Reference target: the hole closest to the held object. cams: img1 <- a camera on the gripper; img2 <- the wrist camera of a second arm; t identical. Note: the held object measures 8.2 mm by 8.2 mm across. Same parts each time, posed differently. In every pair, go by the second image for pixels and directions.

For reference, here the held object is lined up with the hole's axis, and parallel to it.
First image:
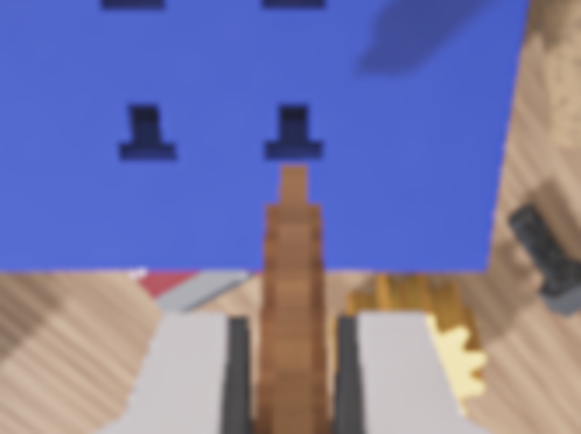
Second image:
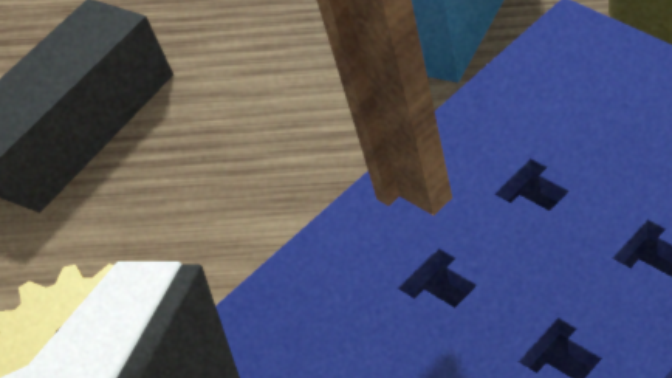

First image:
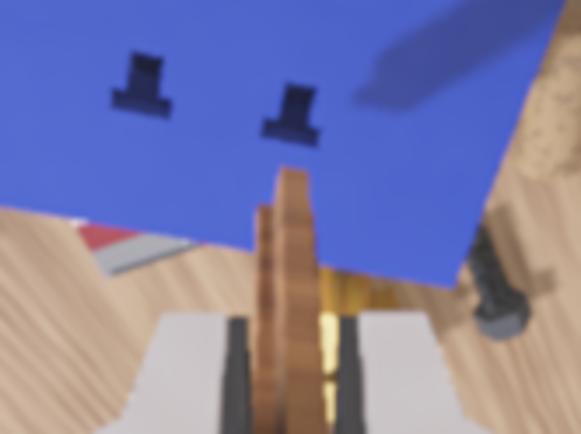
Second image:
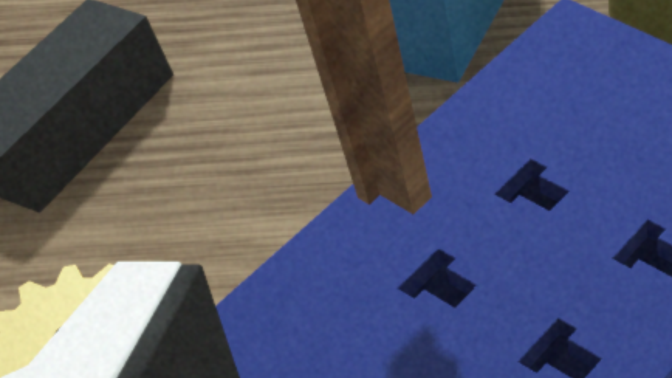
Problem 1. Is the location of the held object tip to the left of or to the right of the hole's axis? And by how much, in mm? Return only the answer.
2.6 mm left
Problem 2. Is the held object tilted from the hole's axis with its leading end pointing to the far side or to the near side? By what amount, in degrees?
2.5° to the far side
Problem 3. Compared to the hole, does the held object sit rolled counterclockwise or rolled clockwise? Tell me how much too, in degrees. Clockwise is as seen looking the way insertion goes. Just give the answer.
0.5° counterclockwise
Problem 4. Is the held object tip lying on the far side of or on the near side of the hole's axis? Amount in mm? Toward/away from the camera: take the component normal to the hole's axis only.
3.4 mm to the far side
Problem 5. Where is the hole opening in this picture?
(441, 282)

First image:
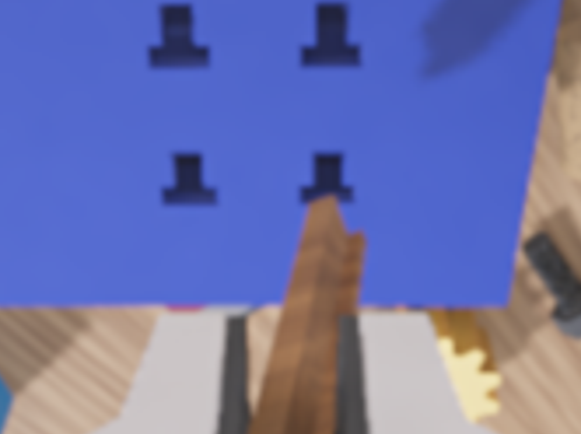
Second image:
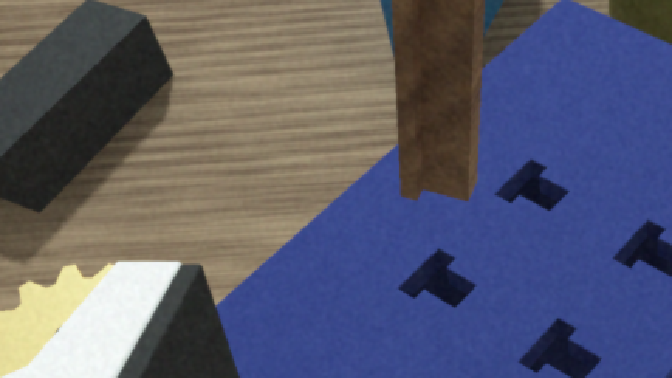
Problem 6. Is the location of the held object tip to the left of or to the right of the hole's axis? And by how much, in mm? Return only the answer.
3.1 mm right
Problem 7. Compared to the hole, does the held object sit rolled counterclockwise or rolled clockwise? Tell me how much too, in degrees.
22.1° counterclockwise
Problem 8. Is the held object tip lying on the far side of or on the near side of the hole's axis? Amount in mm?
3.5 mm to the near side
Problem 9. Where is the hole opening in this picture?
(441, 282)
